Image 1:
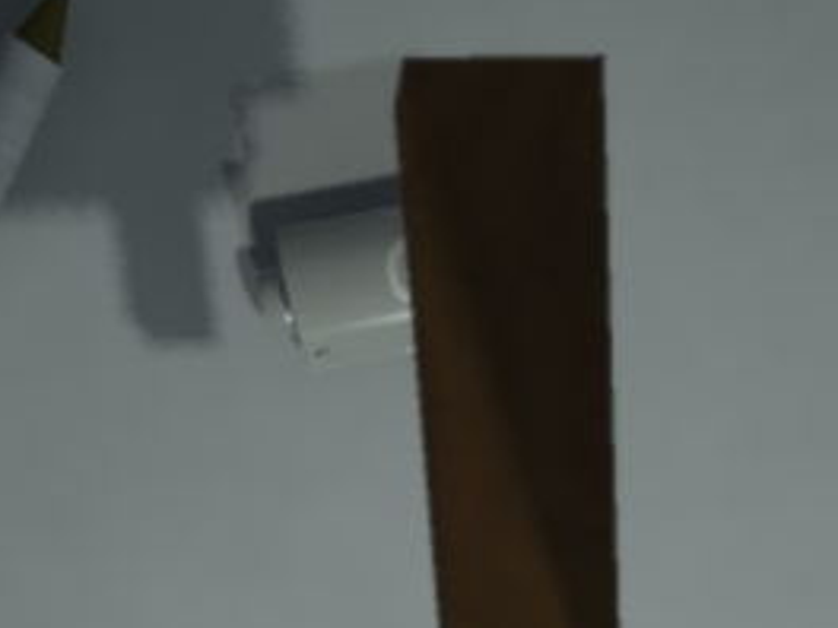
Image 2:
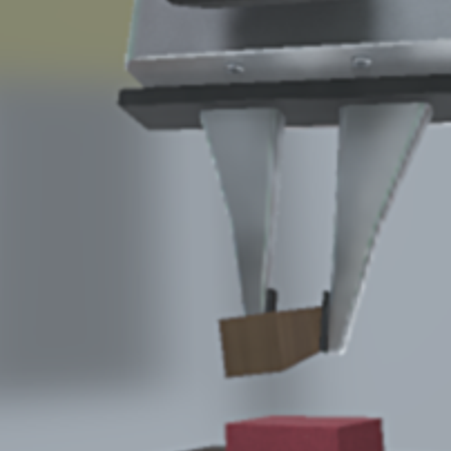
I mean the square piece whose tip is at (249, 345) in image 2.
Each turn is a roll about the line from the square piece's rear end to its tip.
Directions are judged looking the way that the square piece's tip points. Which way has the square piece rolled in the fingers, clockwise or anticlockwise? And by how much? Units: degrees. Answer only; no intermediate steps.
Clockwise, 10°
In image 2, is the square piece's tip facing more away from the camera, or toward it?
Toward
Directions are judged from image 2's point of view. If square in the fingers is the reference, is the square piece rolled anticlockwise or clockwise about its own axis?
Anticlockwise
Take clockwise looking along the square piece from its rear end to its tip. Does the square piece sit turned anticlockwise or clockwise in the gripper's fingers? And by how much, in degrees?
Clockwise, 10°
